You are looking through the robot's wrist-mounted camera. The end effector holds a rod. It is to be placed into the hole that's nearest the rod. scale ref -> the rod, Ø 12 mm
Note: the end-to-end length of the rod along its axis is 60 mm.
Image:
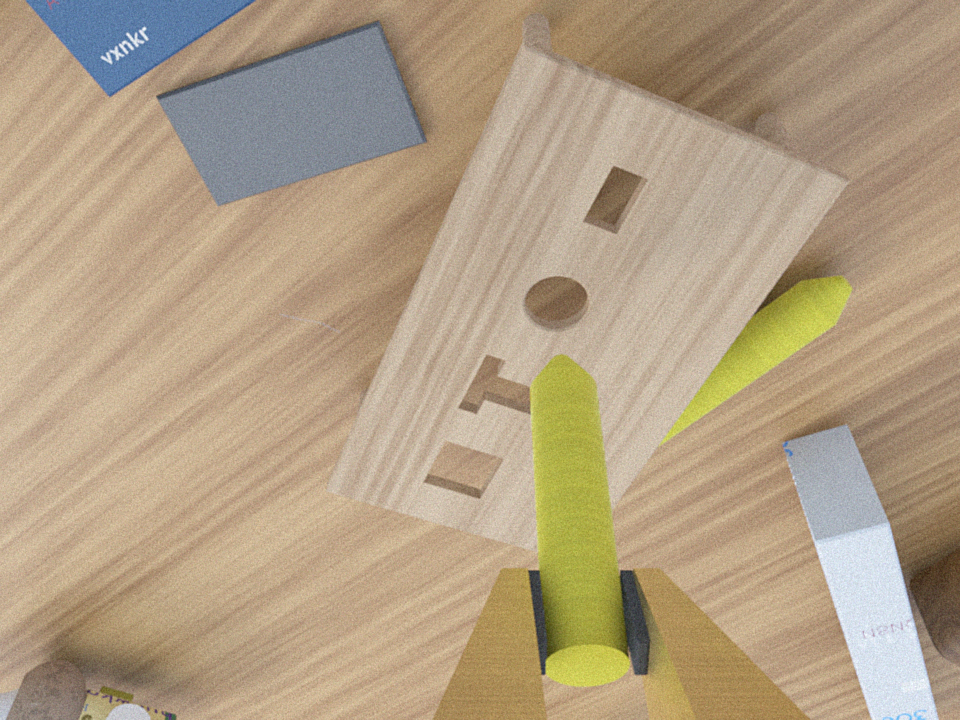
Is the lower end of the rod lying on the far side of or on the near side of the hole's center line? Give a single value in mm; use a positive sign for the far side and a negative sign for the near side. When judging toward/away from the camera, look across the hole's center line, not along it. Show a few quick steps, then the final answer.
Leading end at (560, 361), hole at (556, 304)
Gap along the axis ≈ 11.5 mm
Pushed straight in, it lands at (557, 324)
Its miss has a component of 20.3 px to the far side
Scale that way ≈ 4.26 px/mm
Offset = 20.3 / 4.26 = 4.8 mm
Answer: 4.8
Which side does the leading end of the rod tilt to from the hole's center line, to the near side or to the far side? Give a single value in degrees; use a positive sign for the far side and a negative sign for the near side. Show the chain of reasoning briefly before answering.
Leading end at (560, 361)
50 mm back along its center line: (581, 602)
If it were straight, that would be at (579, 579)
The difference has a component of 25.2 px to the far side
At about 4.41 px/mm, that's 25.2 / 4.41 = 5.7 mm
Its rear end leans asin(5.7 / 50) = 7° that way, so its leading end points to the near side
Answer: -7
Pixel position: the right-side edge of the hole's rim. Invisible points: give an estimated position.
(589, 301)
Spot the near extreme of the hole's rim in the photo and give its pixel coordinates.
(554, 277)
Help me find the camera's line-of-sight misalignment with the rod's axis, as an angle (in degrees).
45°
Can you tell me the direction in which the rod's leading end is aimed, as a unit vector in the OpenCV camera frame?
[0.00, -0.70, 0.71]
